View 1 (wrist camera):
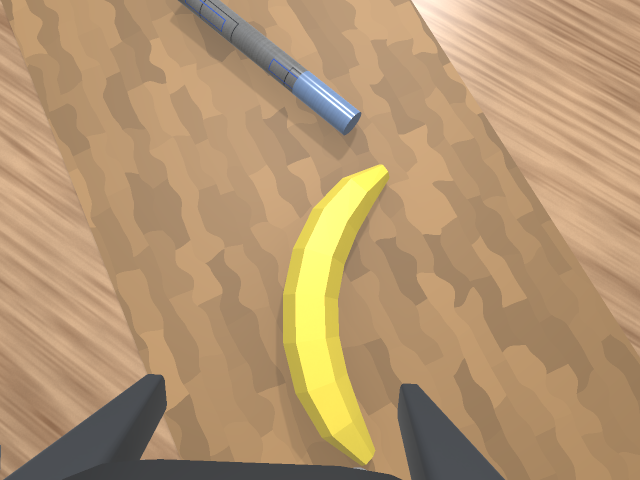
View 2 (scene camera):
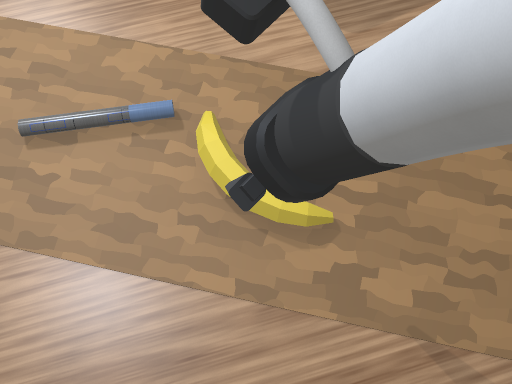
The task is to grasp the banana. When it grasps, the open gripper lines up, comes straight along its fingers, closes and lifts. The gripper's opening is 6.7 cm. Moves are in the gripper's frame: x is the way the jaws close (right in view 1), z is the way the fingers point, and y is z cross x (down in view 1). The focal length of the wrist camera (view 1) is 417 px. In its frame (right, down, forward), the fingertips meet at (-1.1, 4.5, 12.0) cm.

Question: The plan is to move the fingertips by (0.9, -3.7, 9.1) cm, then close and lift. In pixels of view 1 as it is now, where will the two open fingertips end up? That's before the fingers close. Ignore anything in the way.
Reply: (249, 199) and (392, 204)

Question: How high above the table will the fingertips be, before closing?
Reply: 4.3 cm

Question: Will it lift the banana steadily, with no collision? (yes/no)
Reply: no

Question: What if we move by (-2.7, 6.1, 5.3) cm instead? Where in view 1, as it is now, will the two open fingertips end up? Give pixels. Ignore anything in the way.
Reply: (160, 425) and (307, 431)

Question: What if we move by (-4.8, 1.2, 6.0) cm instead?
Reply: (107, 321) and (261, 327)

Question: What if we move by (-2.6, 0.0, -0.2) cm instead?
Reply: (71, 392) and (306, 401)

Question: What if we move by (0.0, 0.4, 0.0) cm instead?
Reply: (166, 402) and (397, 411)

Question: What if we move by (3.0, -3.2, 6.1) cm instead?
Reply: (289, 229) and (456, 235)

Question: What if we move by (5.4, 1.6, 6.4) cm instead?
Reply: (343, 333) and (493, 338)

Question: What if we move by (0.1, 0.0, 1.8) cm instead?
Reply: (189, 355) and (392, 363)
